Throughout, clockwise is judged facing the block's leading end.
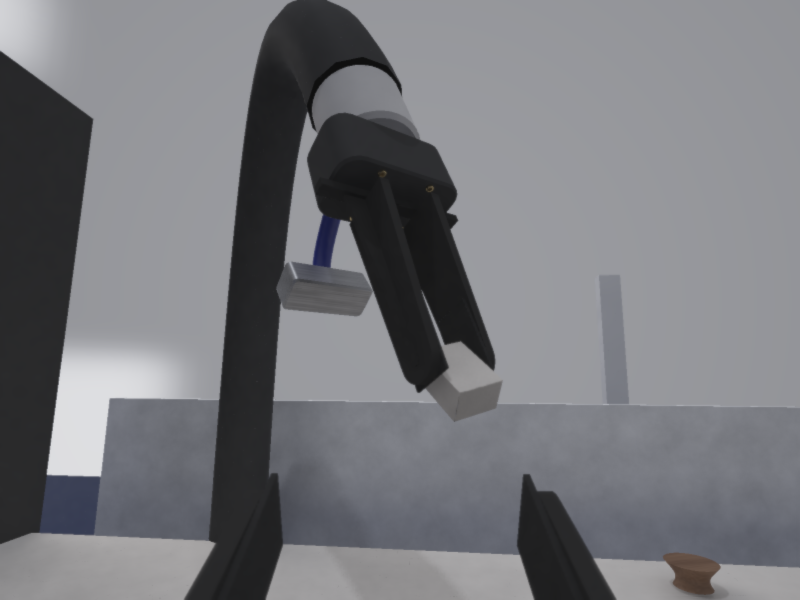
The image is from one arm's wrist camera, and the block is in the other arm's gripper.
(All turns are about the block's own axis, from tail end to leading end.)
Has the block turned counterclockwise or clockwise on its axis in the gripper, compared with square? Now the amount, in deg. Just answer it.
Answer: Counterclockwise, 16°
